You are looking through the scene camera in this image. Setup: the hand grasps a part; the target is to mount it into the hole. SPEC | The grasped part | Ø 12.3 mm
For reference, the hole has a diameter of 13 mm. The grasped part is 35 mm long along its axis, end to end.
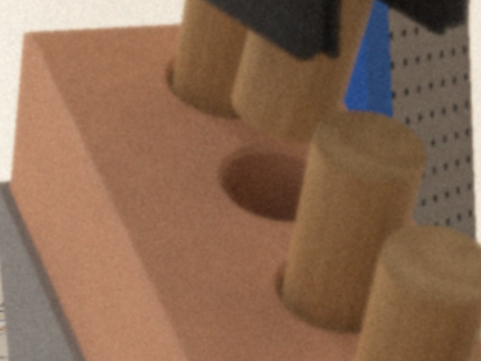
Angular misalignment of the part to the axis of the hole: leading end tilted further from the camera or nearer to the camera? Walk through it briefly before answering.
If it were straight, the part would be seen about 54° from end-on
It's seen about 58° from end-on
Its rear end leans 58 - 54 = 4° further from the camera, so its leading end points nearer to the camera
Answer: Nearer

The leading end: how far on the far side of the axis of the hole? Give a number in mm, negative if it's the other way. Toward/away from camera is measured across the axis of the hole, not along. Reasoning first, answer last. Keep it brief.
Leading end at (284, 109), hole at (278, 182)
Gap along the axis ≈ 10.1 mm
Pushed straight in, it lands at (271, 177)
Its miss has a component of 3.3 px further from the camera
Scale that way ≈ 5.18 px/mm
Offset = 3.3 / 5.18 = 0.6 mm
Answer: +0.6

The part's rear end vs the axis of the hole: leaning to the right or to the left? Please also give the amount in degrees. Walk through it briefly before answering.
Leading end at (284, 109)
10 mm back along its center line: (304, 37)
If it were straight, that would be at (297, 38)
The difference has a component of 6.7 px to the right
At about 9.01 px/mm, that's 6.7 / 9.01 = 0.7 mm
Its rear end leans asin(0.7 / 10) = 4° that way, so its leading end points to the left
Answer: Right, 4°
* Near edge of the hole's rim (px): (272, 216)
